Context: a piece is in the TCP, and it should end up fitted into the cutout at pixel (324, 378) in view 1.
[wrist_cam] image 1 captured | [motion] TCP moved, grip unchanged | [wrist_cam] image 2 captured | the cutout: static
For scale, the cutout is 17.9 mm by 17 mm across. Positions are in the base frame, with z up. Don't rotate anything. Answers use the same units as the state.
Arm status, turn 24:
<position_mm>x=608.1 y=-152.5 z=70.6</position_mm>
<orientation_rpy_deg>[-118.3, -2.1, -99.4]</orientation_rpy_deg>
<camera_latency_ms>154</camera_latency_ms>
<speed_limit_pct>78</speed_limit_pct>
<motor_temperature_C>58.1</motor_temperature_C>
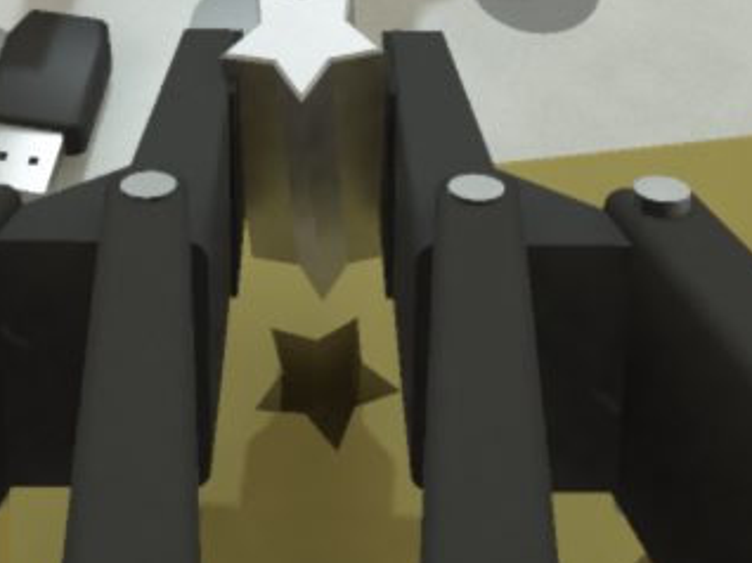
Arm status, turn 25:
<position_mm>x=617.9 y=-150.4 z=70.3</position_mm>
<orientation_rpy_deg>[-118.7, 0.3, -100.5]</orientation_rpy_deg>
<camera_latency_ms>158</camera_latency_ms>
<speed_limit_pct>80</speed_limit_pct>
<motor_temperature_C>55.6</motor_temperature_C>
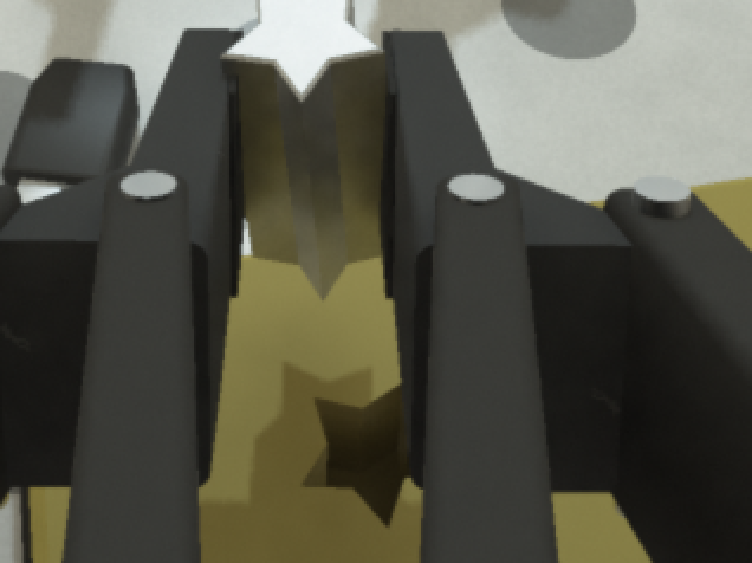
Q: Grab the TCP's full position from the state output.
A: x=617.9 y=-150.4 z=70.3
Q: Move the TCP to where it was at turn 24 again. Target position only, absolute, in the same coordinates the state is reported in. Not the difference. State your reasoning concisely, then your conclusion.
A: Now at x=617.9 y=-150.4 z=70.3
Move by x=-9.8 y=-2.1 z=0.3
x: 617.9 - 9.8 = 608.1
y: -150.4 - 2.1 = -152.5
z: 70.3 + 0.3 = 70.6
=> x=608.1 y=-152.5 z=70.6
